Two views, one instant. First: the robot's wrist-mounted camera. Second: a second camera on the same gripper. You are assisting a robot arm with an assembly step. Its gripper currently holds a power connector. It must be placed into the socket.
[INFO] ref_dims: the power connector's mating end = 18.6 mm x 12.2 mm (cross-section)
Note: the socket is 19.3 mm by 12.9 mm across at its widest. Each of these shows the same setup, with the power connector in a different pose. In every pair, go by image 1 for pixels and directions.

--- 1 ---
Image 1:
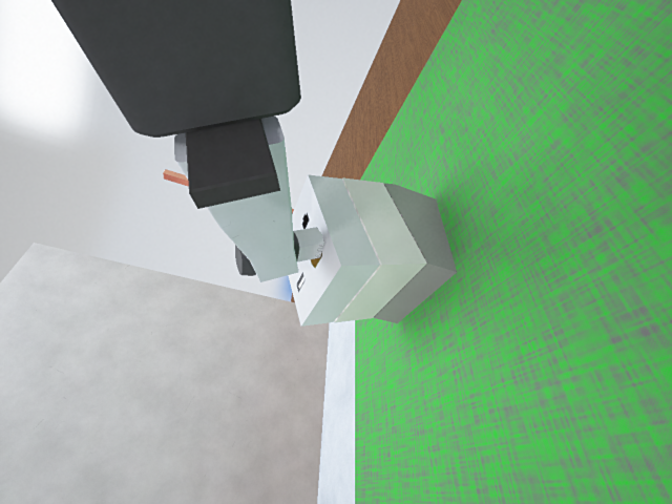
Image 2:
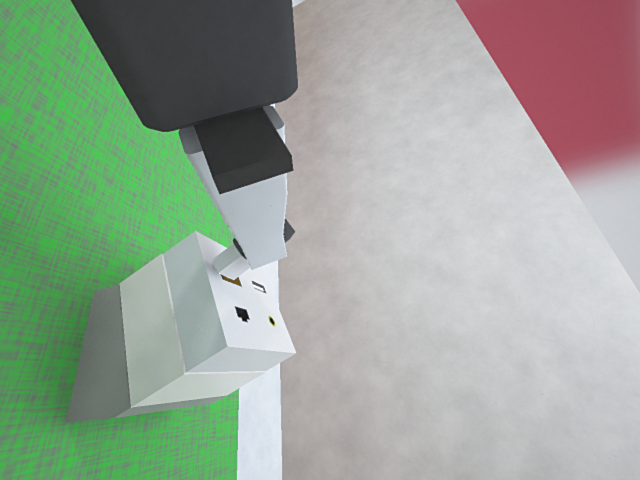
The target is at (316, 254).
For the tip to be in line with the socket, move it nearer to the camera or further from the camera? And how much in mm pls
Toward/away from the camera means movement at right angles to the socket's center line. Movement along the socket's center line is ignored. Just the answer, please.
7.8 mm further
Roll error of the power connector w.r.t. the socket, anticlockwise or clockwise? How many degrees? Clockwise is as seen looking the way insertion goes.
7 degrees anticlockwise
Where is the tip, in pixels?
(318, 243)

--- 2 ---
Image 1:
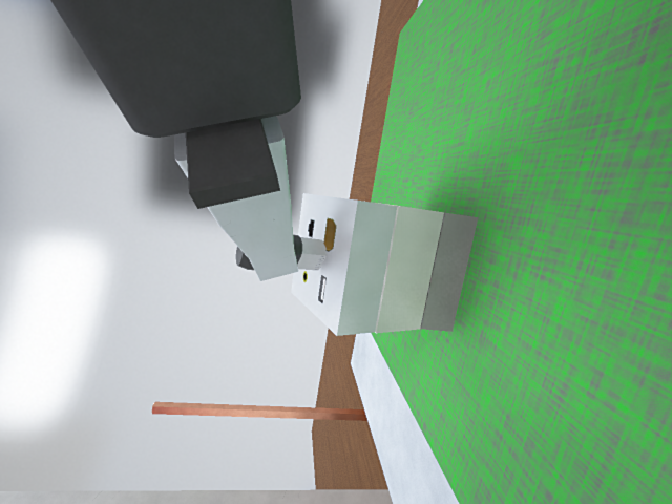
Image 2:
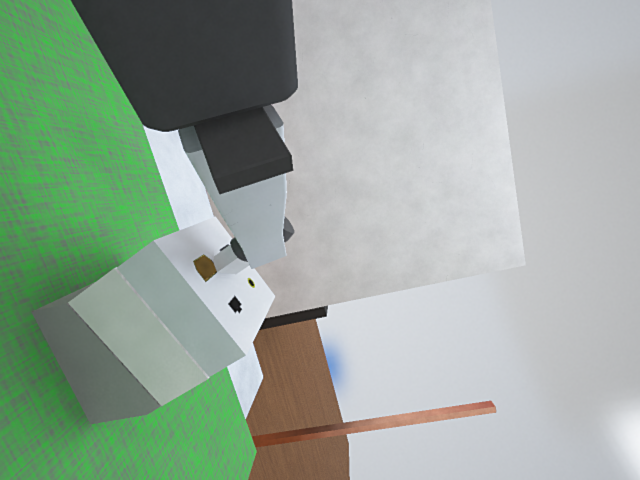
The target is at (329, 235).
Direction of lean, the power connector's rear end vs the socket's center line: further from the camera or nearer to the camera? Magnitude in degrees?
2 degrees nearer
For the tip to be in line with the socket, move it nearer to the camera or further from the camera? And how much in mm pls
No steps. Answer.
8.7 mm nearer
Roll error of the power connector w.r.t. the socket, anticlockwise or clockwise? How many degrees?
30 degrees clockwise
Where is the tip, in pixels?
(319, 256)

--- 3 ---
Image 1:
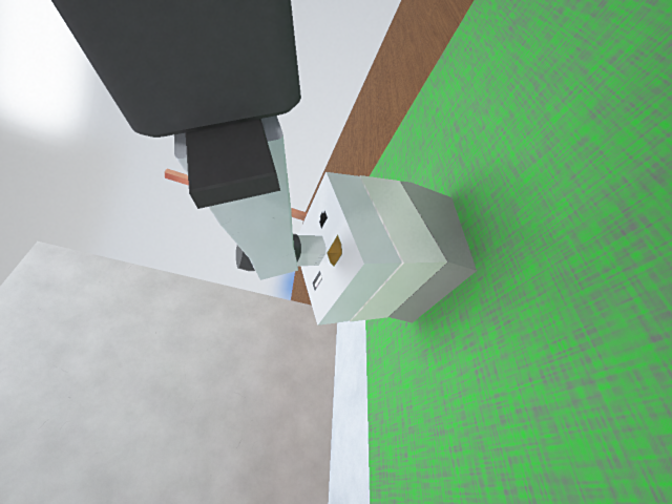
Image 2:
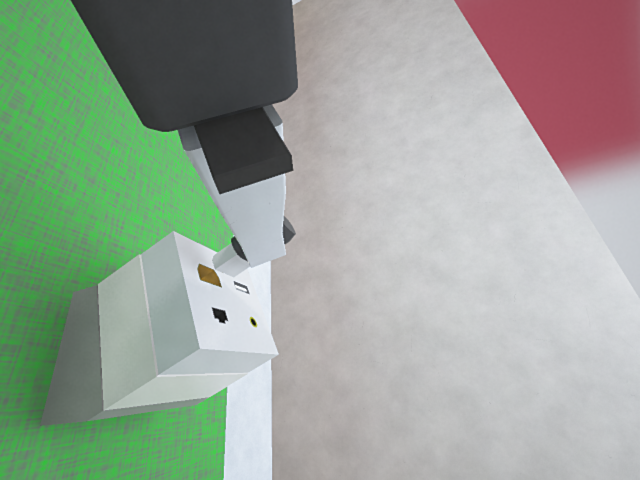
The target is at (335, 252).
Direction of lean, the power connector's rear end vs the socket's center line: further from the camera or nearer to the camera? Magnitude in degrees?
0 degrees
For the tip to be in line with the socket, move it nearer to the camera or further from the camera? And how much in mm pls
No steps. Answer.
0.0 mm
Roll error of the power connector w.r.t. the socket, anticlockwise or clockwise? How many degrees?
0 degrees
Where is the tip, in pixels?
(320, 252)

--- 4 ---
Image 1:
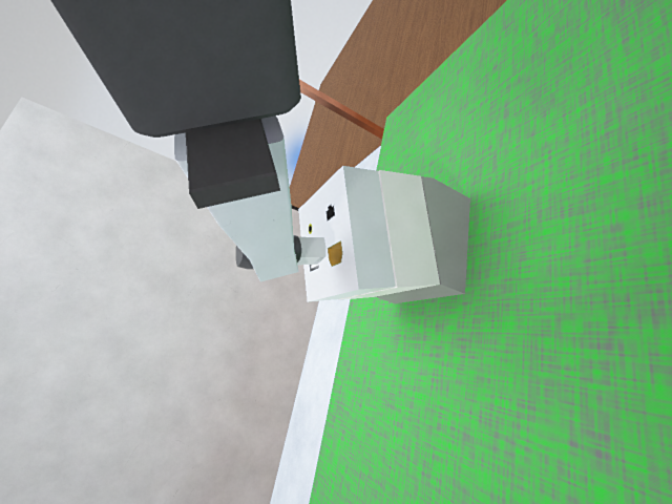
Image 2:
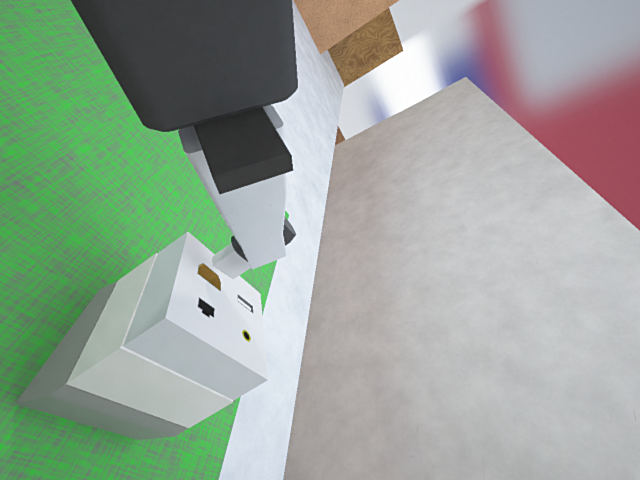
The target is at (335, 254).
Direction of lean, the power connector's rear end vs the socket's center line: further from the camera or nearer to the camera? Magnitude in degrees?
0 degrees
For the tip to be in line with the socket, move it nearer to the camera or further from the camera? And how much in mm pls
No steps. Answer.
1.2 mm further
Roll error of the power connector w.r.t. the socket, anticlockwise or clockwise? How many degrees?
10 degrees anticlockwise
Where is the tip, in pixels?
(320, 252)
